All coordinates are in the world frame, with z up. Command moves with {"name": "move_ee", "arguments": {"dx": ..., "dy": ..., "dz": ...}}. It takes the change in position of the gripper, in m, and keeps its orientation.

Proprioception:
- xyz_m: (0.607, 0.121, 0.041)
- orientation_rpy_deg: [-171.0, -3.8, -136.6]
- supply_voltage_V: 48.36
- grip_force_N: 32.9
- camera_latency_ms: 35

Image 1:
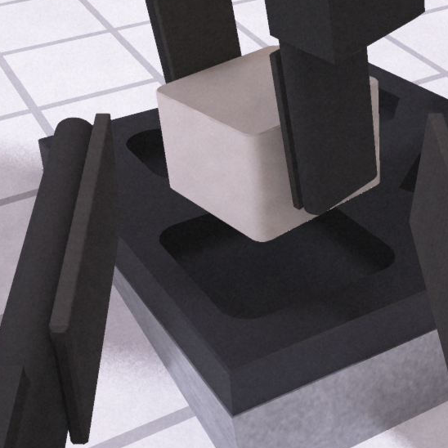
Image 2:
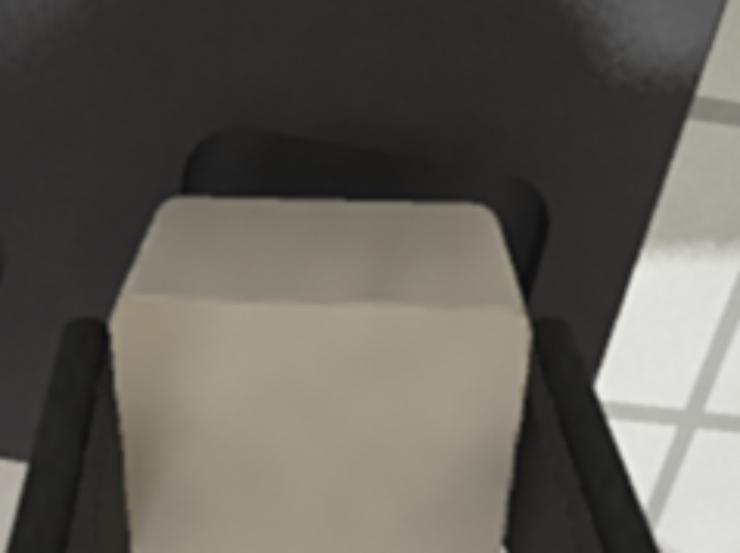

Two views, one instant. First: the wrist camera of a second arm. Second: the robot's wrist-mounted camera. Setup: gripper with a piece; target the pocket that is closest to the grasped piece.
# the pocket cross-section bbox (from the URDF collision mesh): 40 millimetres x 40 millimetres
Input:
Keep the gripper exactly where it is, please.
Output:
{"name": "move_ee", "arguments": {"dx": 0.000, "dy": 0.000, "dz": 0.000}}
